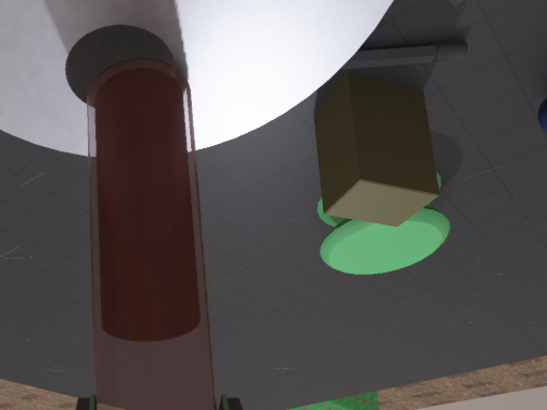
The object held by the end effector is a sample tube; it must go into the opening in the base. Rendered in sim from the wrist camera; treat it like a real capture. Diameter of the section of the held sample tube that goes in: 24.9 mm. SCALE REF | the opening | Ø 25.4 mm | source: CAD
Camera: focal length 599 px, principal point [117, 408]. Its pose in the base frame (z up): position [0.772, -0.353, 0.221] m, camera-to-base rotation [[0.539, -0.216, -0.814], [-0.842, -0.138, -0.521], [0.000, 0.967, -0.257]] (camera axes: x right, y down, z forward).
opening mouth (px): [120, 72]
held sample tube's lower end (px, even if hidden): [138, 97]
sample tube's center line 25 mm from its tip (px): [143, 188]
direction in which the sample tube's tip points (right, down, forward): [-0.04, -0.97, 0.26]
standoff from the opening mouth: 2 mm
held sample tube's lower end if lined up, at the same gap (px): [120, 79]
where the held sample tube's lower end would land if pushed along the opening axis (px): [138, 90]
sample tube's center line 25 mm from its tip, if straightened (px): [139, 188]

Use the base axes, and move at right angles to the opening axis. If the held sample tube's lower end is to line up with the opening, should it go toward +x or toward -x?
+x

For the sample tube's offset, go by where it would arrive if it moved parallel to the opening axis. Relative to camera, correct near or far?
Near

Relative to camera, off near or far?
Far

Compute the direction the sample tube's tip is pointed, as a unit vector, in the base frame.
[-0.02, 0.03, -1.00]

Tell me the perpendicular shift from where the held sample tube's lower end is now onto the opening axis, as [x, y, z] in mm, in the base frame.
[2.1, 6.6, 0.0]

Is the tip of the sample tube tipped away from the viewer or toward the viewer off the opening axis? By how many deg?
0°

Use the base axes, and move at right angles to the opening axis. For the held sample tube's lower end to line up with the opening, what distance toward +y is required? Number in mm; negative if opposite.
7

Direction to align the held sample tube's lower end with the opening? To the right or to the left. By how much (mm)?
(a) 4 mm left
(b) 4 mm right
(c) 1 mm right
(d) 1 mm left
a

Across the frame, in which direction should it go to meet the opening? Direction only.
left

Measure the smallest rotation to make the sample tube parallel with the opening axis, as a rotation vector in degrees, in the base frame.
[-2, -1, 0]
